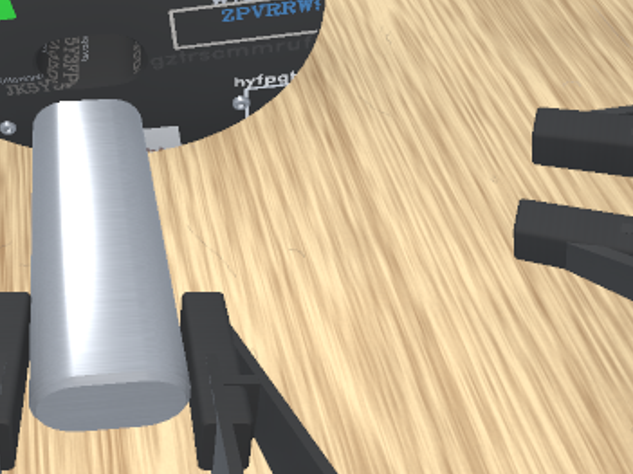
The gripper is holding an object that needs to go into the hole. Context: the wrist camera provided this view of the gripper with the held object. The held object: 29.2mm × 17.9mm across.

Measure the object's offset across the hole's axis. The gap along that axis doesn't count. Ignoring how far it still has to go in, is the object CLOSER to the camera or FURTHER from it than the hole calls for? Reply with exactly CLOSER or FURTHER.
CLOSER
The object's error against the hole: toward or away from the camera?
Toward
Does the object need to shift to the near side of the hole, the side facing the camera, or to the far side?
far
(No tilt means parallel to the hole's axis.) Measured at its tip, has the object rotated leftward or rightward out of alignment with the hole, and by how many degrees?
Leftward, 4°
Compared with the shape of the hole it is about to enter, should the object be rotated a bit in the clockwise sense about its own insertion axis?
No
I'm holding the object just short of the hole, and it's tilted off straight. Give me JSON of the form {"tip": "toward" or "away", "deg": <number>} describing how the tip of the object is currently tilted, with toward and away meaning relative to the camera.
{"tip": "away", "deg": 14}
